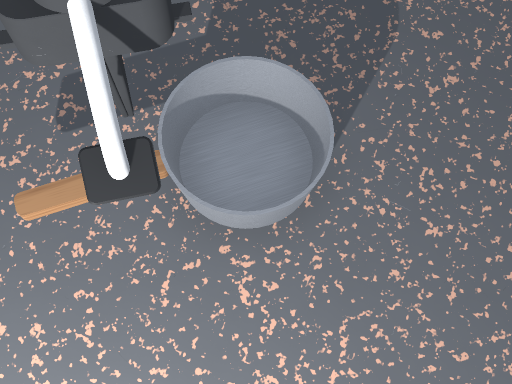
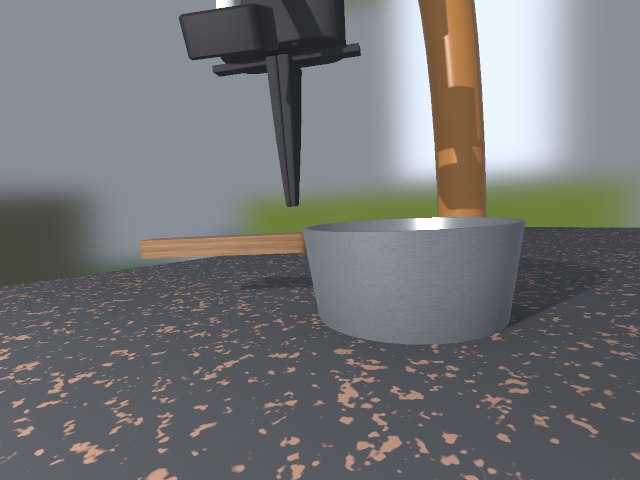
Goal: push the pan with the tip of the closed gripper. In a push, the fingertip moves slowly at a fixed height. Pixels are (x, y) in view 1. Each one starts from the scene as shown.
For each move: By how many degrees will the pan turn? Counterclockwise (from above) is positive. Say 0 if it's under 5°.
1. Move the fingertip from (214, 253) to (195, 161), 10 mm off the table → -35
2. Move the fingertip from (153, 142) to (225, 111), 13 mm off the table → -34
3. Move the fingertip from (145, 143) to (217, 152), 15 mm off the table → 0
